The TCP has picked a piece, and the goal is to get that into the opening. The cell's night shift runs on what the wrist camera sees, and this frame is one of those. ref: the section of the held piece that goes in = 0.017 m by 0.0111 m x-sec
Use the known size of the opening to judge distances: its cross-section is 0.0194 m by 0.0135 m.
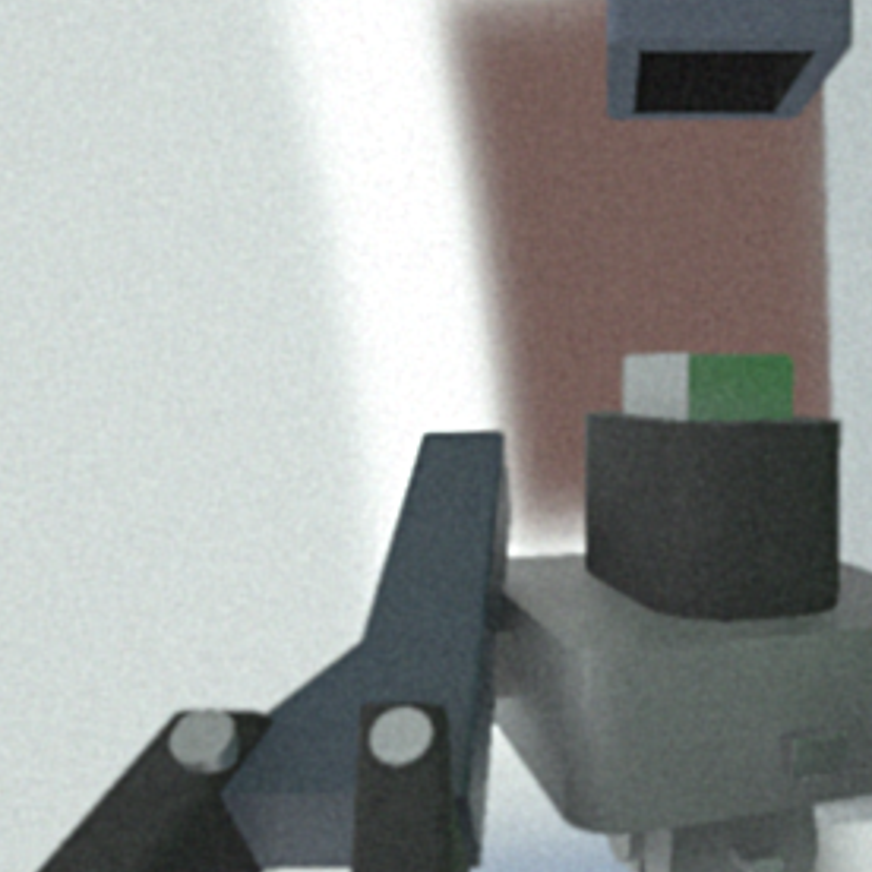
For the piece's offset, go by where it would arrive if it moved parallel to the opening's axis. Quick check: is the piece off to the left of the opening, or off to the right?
It's off to the left.
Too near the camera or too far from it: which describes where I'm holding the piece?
Too far from it.
